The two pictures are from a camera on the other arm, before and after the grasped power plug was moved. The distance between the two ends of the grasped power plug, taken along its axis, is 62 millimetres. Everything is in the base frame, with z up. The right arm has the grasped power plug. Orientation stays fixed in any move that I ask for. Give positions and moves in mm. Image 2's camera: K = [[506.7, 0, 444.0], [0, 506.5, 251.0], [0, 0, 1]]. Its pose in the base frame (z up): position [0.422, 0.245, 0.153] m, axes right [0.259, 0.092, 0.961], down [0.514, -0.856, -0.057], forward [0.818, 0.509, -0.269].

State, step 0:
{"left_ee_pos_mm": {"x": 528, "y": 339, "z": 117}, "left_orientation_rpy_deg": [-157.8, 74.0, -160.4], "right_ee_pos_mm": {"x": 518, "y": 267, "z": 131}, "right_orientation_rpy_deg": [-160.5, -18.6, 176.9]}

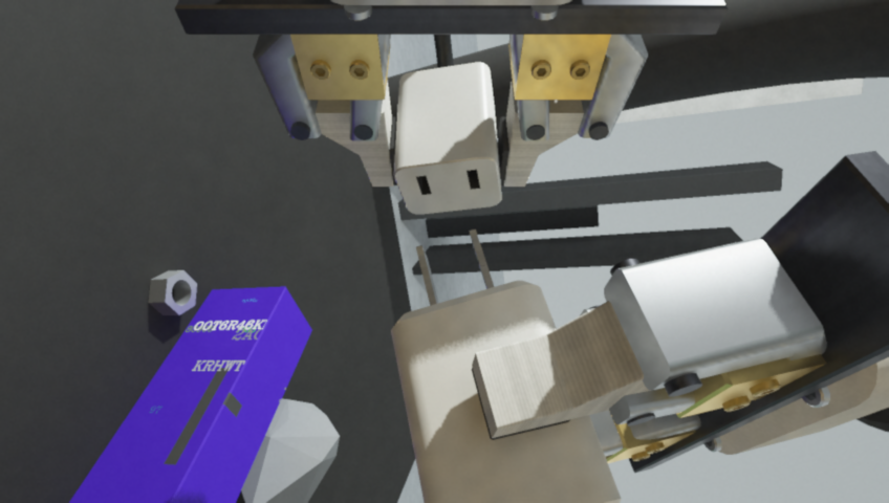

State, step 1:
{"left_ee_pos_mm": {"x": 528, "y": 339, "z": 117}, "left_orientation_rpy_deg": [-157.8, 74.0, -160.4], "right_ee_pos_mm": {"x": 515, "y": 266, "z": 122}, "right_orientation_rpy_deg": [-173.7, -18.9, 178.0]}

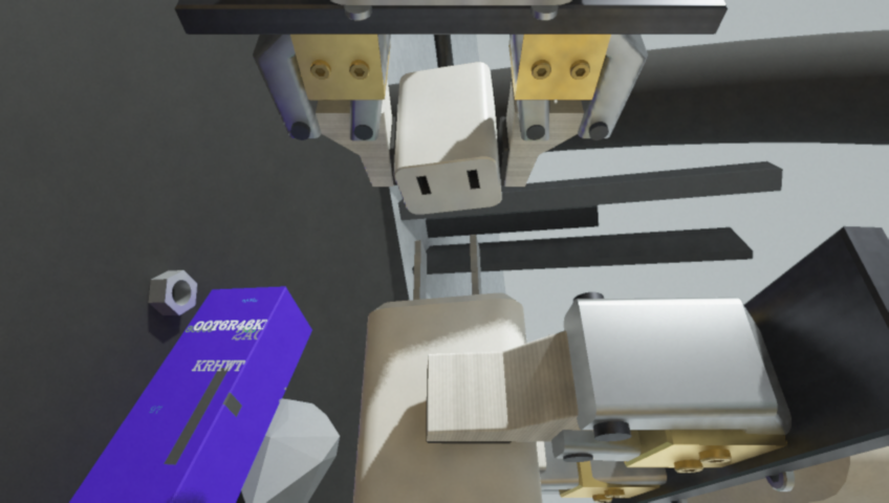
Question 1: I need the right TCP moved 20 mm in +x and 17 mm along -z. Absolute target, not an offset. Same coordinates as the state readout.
{"x": 535, "y": 266, "z": 105}
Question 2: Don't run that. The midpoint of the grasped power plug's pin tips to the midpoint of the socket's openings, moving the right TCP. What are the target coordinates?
{"x": 515, "y": 284, "z": 121}
